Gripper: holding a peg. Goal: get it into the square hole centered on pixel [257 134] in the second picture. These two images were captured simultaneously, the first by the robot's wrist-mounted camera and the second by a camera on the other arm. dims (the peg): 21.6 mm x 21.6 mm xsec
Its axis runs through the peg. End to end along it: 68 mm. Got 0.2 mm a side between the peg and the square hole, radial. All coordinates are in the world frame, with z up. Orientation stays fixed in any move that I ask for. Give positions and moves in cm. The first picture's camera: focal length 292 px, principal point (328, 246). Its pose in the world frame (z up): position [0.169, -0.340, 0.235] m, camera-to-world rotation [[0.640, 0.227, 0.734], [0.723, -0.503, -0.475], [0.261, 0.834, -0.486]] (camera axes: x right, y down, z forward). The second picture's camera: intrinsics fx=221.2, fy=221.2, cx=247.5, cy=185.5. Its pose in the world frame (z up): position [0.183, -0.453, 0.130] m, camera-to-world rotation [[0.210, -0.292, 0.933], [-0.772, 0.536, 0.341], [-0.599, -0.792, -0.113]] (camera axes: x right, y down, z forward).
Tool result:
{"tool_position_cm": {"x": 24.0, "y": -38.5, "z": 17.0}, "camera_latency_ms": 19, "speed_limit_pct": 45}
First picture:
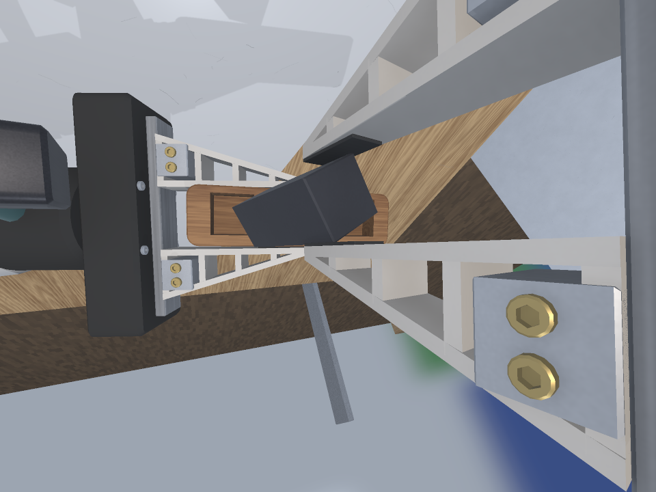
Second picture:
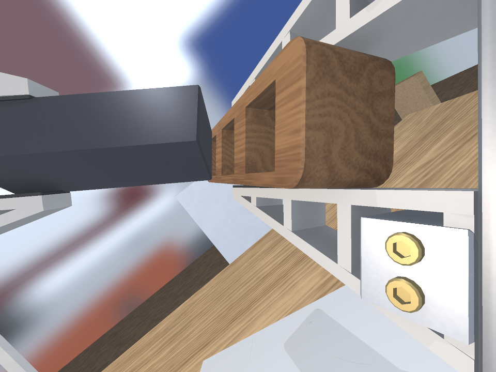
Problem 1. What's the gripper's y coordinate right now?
-38.5 cm
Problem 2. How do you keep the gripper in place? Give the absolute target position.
{"x": 24.0, "y": -38.5, "z": 17.0}
